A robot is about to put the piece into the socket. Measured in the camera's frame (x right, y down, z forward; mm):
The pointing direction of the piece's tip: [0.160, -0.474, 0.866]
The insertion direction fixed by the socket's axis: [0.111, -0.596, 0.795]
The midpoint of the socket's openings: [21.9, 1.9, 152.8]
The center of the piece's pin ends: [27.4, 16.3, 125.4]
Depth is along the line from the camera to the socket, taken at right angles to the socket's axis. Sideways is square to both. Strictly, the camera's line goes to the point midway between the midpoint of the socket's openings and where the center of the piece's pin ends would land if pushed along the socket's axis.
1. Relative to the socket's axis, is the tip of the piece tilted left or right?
Right
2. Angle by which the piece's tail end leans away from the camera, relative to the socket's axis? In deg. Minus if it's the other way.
-8
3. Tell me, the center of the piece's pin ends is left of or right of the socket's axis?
Right
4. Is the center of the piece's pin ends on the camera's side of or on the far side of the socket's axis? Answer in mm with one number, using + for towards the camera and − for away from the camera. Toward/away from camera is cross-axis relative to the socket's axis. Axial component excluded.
3.6
